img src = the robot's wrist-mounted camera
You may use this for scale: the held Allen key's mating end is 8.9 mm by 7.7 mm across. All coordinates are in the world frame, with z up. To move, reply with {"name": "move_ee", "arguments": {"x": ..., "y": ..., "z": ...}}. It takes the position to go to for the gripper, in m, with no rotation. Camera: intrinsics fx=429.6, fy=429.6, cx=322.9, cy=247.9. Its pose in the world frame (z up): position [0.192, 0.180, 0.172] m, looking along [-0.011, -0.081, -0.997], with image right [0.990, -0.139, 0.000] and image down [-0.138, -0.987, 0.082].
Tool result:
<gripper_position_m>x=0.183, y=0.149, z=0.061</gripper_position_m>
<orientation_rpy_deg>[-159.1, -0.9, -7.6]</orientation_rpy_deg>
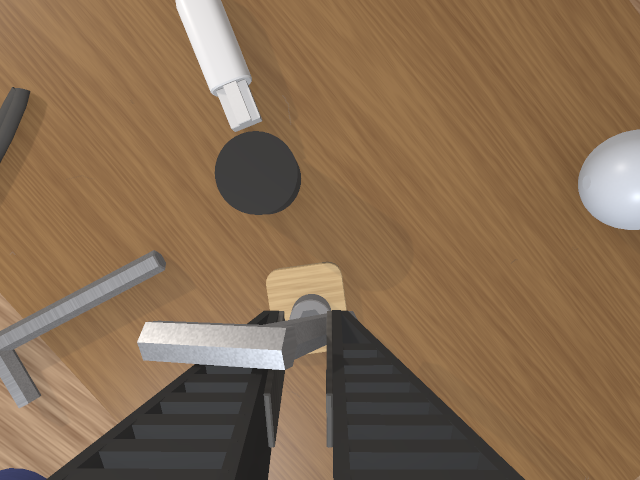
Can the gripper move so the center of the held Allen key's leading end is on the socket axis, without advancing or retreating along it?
{"name": "move_ee", "arguments": {"x": 0.170, "y": 0.150, "z": 0.061}}
